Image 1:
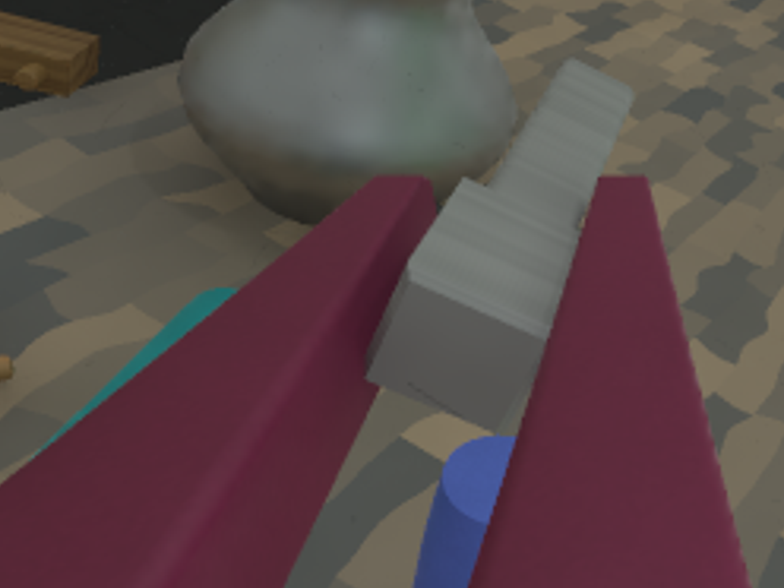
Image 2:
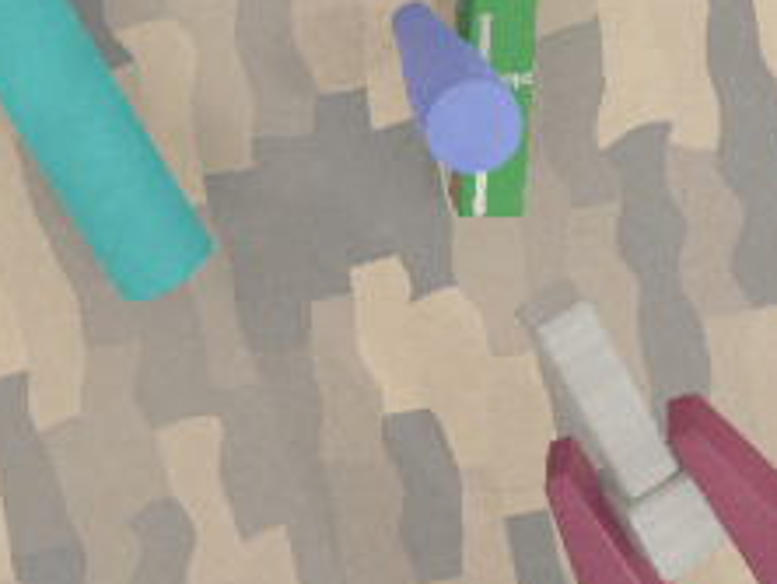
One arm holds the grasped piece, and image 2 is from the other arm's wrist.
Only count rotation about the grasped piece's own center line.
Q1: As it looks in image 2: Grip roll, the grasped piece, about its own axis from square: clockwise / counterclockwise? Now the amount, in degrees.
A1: Counterclockwise, 28°
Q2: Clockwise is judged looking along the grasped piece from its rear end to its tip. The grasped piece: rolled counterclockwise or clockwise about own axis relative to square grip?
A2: Clockwise
